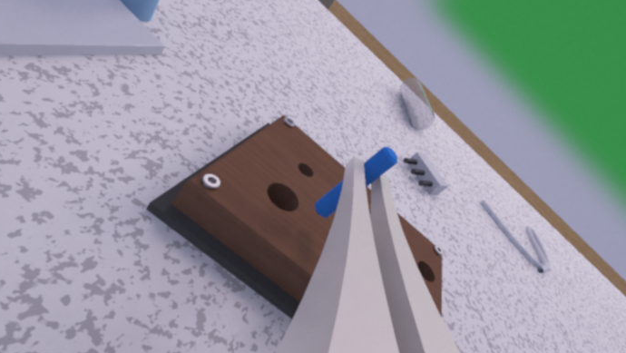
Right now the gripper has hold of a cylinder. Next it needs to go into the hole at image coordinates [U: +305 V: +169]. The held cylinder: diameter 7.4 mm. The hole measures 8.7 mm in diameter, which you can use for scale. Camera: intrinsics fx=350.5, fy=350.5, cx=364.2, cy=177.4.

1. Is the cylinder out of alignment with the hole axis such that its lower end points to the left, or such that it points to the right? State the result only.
Left
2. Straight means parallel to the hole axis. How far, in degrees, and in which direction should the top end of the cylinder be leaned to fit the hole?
6° to the left
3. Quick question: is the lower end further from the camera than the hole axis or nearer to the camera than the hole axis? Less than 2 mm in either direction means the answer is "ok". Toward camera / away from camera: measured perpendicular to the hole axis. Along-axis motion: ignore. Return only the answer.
Nearer
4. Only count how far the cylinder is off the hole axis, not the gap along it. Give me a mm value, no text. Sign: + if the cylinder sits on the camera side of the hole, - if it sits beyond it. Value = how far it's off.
29
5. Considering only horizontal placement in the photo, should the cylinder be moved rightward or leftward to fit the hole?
It should be moved leftward.
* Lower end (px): (320, 210)
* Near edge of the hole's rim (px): (302, 173)
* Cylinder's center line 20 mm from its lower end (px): (356, 182)
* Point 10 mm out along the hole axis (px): (317, 156)
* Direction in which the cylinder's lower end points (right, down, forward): [-0.71, 0.56, 0.42]
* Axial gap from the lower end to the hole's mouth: 9 mm
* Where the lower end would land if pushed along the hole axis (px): (307, 224)
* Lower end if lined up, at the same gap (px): (317, 157)
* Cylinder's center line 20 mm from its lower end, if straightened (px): (351, 178)
